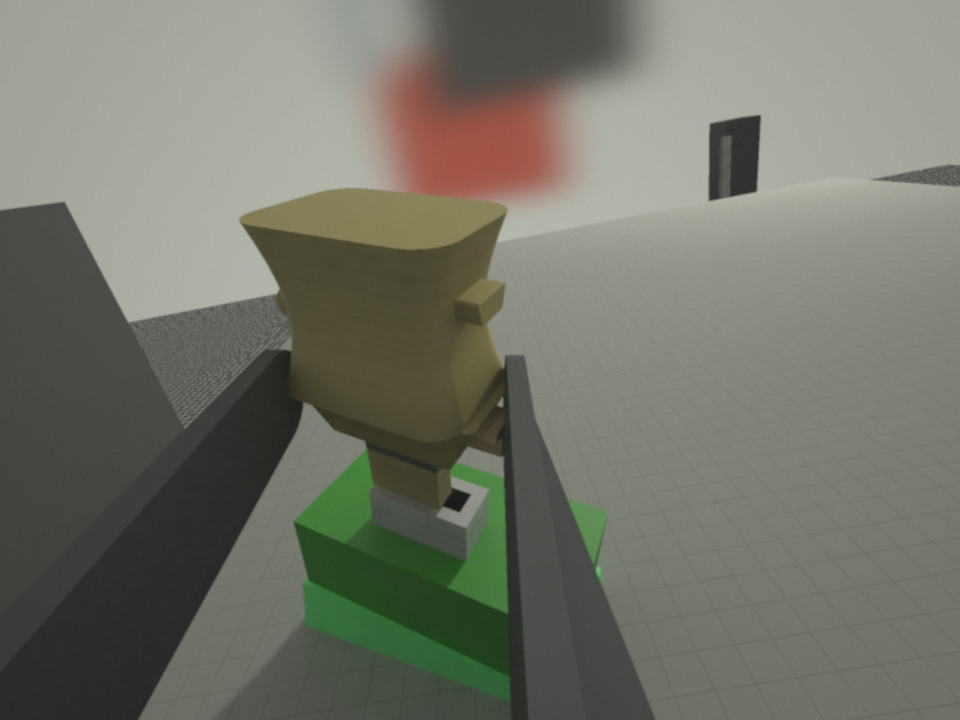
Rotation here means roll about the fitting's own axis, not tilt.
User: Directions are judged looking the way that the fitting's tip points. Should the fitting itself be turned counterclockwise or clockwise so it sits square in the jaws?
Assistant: counterclockwise

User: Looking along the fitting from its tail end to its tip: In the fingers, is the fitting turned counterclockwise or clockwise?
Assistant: clockwise

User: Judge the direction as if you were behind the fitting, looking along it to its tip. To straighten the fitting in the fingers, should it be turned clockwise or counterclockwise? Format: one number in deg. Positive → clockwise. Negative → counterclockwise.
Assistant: -25

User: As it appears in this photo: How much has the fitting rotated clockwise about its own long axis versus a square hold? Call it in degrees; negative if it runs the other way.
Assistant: 25
